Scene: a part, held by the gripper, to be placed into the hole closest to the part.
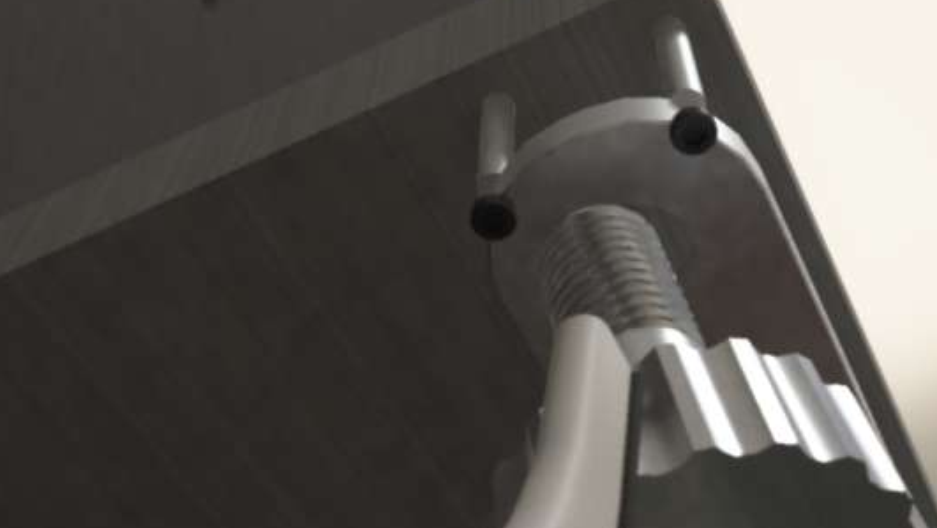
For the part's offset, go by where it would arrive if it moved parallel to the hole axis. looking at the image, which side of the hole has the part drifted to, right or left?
left

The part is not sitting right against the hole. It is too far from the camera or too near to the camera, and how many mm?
Too near to the camera, by 9 mm.

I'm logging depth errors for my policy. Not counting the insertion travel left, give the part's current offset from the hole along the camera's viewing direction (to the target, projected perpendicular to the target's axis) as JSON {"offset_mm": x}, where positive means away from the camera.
{"offset_mm": -9}

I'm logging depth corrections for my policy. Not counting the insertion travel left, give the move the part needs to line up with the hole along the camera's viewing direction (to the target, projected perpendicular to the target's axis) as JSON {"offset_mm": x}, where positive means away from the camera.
{"offset_mm": 9}

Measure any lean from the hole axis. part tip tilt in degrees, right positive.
-7

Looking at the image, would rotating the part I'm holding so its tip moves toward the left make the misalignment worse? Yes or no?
Yes
